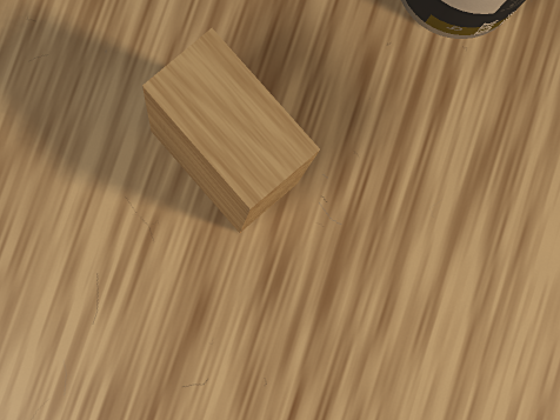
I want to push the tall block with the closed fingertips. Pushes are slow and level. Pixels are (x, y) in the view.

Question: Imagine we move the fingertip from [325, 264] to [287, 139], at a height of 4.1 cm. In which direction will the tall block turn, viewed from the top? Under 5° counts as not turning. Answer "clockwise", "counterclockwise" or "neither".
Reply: counterclockwise
